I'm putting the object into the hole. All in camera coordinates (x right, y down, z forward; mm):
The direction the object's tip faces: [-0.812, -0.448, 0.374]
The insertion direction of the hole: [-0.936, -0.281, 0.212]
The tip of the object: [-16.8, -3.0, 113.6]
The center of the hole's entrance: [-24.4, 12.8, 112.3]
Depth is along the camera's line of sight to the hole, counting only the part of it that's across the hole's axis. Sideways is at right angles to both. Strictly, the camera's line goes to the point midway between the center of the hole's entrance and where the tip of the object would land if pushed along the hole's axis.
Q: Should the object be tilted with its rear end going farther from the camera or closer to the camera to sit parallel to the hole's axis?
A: farther
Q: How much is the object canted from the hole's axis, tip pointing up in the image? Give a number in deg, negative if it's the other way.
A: 12
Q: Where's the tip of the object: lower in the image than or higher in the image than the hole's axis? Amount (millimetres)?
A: higher, 17.5 mm
